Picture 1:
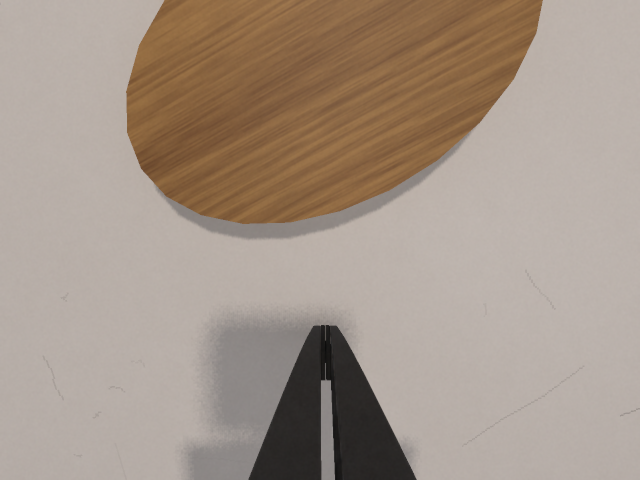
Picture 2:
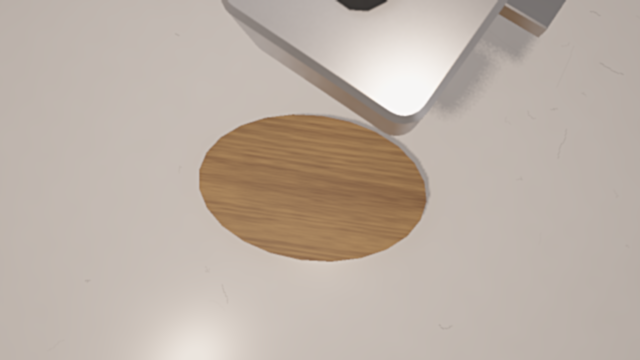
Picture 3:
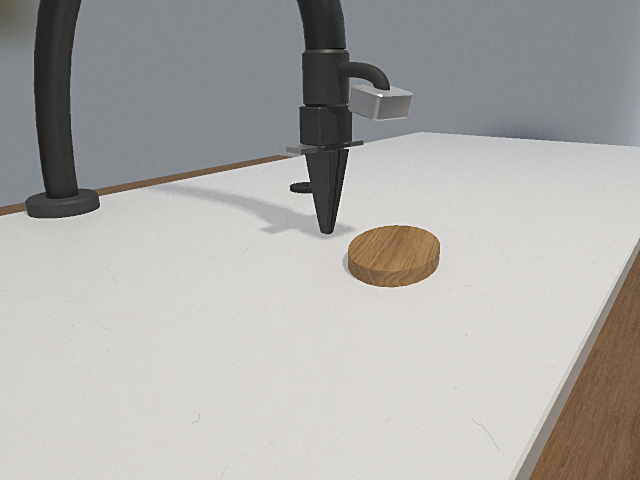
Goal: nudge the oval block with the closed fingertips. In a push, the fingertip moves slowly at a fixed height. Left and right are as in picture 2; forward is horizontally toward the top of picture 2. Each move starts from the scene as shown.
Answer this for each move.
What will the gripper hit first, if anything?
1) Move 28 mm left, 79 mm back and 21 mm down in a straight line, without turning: The table
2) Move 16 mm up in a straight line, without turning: Nothing
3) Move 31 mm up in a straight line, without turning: Nothing
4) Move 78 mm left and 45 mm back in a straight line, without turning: The oval block
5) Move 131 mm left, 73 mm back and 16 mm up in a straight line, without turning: The oval block
